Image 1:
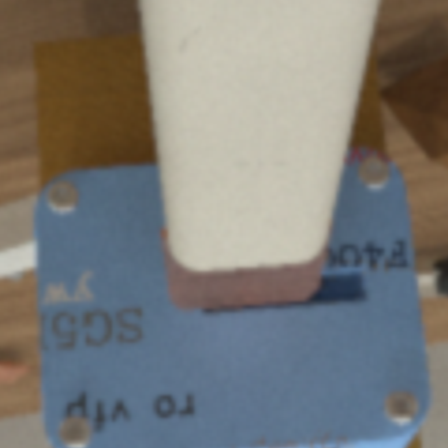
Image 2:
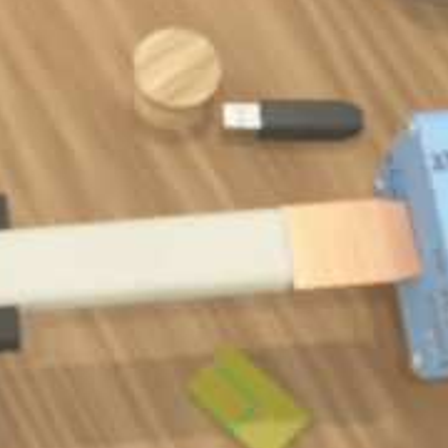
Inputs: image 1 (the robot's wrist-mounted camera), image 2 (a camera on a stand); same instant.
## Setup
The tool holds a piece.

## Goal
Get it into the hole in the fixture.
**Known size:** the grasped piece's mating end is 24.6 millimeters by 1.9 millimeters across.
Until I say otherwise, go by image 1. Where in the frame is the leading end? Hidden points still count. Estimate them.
(242, 303)
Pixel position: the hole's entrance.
(284, 290)
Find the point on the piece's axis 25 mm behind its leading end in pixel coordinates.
(245, 253)
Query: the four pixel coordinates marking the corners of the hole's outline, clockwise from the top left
(202, 282), (363, 269), (366, 298), (204, 311)
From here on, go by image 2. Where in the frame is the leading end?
(413, 238)
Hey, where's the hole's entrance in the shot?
(407, 216)
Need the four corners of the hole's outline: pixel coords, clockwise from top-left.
(399, 169), (419, 259), (415, 265), (395, 175)
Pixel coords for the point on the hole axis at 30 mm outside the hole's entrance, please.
(304, 225)
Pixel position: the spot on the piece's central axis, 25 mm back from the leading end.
(326, 245)
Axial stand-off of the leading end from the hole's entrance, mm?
0.2 mm
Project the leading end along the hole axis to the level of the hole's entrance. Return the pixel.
(413, 238)
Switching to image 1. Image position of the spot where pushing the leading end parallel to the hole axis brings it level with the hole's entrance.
(242, 303)
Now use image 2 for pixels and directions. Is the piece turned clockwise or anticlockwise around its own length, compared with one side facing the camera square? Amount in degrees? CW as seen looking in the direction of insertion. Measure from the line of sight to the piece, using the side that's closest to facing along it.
20 degrees anticlockwise
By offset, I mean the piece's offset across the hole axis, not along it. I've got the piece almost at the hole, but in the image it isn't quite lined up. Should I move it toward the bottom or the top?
top
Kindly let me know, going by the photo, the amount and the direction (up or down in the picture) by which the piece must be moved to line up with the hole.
Up, 6.2 mm
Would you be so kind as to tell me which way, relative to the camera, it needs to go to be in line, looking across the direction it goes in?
Away from the camera
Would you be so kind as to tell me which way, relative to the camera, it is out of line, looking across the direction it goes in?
Toward the camera
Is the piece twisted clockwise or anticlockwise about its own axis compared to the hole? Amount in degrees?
0 degrees
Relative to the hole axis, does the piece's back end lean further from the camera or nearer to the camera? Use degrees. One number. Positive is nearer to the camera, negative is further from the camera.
0
